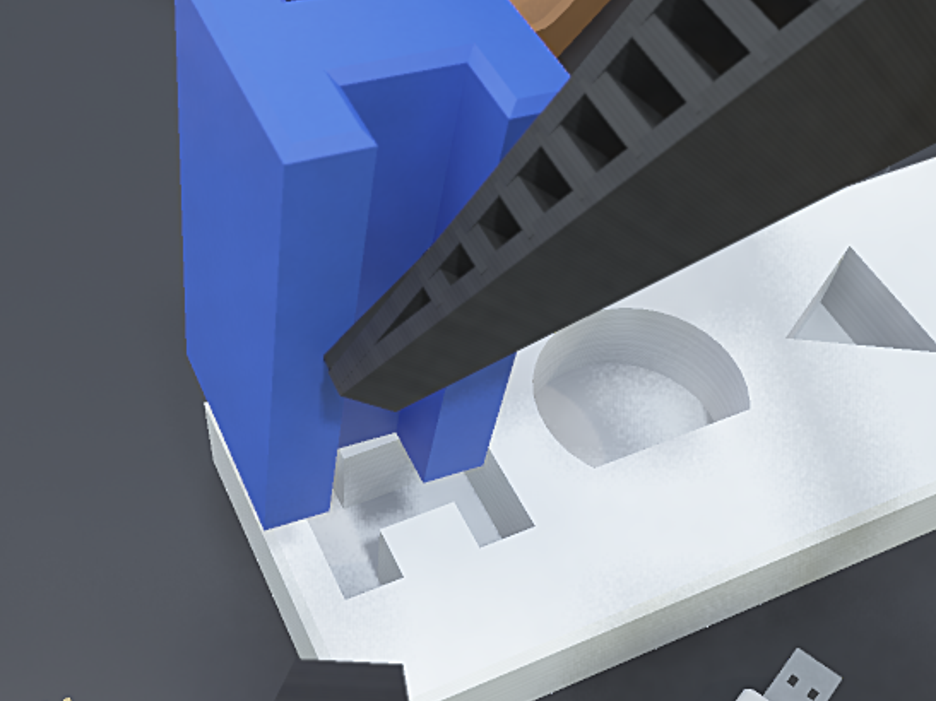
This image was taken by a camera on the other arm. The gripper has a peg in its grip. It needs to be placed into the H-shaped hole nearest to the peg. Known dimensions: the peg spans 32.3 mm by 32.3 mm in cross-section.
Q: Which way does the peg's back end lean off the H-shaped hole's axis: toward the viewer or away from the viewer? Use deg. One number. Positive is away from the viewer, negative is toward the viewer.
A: 4
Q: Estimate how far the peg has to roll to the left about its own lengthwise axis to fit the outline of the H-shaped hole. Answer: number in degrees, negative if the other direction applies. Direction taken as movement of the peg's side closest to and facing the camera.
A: -1
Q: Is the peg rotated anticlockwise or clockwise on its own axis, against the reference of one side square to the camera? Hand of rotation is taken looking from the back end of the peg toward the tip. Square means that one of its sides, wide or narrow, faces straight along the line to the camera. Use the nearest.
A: anticlockwise
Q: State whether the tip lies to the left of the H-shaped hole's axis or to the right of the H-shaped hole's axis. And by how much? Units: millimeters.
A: left, 10.6 mm
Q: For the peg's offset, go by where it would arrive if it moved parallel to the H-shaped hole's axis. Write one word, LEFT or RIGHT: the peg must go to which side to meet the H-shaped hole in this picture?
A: RIGHT
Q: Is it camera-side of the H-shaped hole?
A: Yes.
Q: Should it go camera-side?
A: No.
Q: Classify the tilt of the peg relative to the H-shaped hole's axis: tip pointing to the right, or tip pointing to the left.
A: left
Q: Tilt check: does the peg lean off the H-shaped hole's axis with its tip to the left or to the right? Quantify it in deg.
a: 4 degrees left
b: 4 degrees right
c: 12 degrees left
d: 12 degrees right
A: a
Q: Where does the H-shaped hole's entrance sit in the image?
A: (398, 480)
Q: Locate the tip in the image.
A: (331, 413)
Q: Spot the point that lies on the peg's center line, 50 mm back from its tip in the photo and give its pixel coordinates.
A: (365, 129)
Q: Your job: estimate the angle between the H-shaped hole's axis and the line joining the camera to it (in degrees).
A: 32 degrees
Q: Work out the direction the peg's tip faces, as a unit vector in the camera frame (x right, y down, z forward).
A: [-0.09, 0.60, 0.80]
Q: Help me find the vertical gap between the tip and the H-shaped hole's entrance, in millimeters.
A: 26.1 mm
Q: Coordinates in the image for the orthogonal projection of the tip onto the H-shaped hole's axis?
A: (405, 385)
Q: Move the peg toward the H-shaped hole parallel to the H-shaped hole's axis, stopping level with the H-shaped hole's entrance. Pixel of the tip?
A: (332, 507)
